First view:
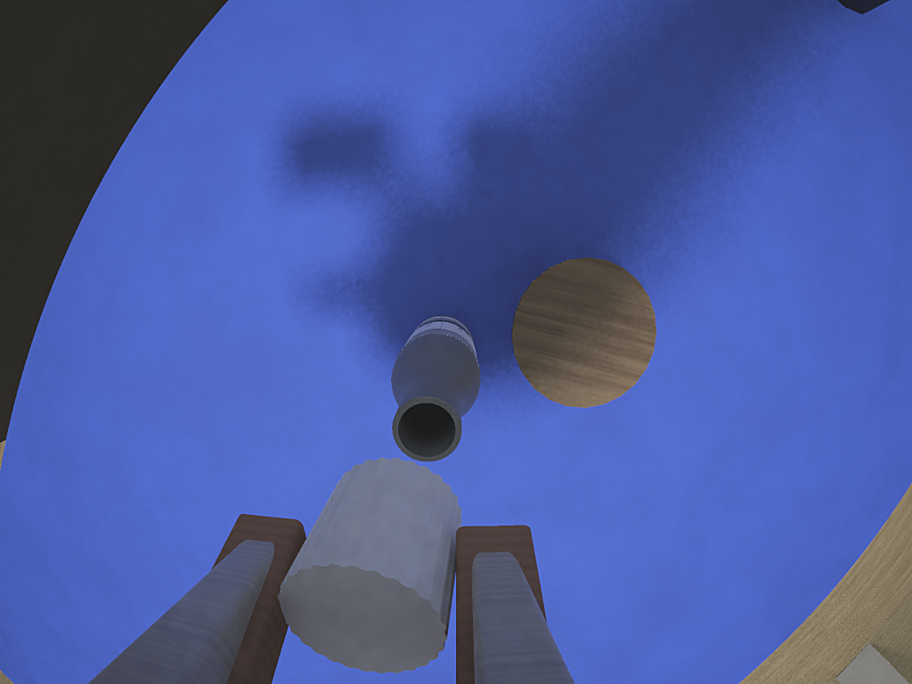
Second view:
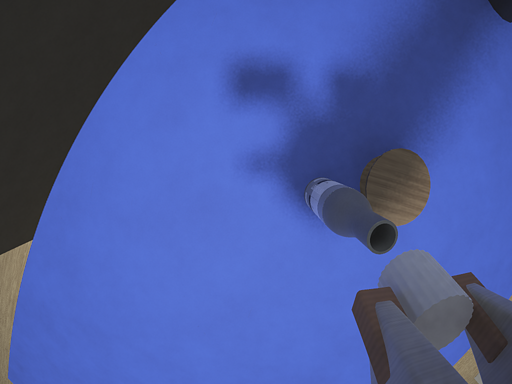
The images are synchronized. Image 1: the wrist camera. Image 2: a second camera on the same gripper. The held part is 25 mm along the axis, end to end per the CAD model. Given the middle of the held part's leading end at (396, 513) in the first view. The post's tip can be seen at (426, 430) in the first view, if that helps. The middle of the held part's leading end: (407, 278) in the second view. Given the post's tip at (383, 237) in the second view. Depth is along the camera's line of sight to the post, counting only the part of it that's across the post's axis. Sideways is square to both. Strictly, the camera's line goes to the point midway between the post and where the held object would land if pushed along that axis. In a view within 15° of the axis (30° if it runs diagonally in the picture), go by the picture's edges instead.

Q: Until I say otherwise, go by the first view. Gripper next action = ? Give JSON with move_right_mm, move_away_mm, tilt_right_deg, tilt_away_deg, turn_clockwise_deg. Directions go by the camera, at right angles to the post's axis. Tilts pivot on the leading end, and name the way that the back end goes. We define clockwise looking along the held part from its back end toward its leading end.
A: {"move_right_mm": 2.4, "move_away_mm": -5.7, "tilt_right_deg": 3, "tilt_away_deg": -8, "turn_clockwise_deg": 0}
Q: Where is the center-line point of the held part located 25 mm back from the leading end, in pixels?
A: (360, 624)
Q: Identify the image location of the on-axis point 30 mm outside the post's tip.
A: (415, 491)
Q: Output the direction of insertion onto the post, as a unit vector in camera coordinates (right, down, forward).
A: [0.00, -0.15, 0.99]
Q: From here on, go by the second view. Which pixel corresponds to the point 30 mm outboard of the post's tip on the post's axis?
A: (420, 265)
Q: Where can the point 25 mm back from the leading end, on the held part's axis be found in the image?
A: (440, 327)
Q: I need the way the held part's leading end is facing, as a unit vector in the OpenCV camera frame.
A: [0.08, -0.28, 0.96]
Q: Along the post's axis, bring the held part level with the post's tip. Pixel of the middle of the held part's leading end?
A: (374, 249)
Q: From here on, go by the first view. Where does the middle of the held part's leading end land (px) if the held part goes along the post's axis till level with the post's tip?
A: (411, 451)
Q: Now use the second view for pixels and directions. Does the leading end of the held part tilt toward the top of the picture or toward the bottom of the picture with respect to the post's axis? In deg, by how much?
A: up, 8.8°
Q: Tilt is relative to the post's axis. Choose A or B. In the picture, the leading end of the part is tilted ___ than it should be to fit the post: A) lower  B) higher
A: B
